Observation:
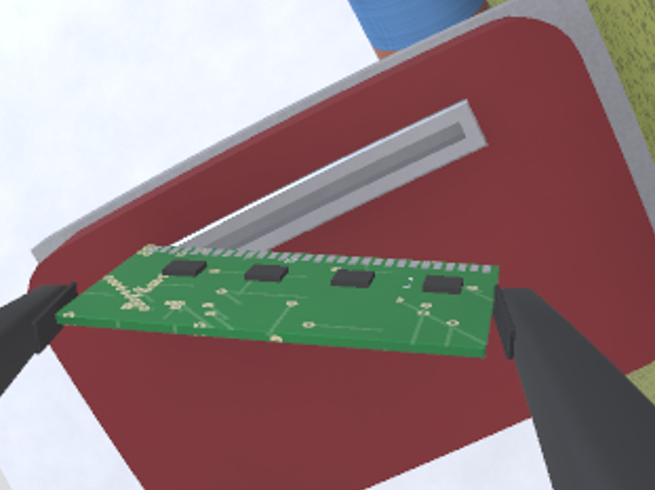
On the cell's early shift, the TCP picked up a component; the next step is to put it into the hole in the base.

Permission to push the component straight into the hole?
Not yet. Tilt the component's tail end 9 degrees right and 4 degrees to the near side, pivoting on its leading end. Roll it 27 degrees counterclockwise, as seen from its tail end. Shift the component 6 mm left and 6 mm to the near side. Then guide it straight in.

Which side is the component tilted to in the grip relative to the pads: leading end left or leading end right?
right
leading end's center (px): [315, 258]
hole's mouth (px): [295, 209]
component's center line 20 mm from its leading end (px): [283, 298]
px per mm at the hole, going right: 5.7
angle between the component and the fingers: 10 degrees
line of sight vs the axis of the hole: 15 degrees
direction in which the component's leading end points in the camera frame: [0.14, -0.37, 0.92]
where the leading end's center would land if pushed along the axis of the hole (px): [317, 249]
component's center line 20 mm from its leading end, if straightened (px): [305, 296]
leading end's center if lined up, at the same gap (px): [292, 217]
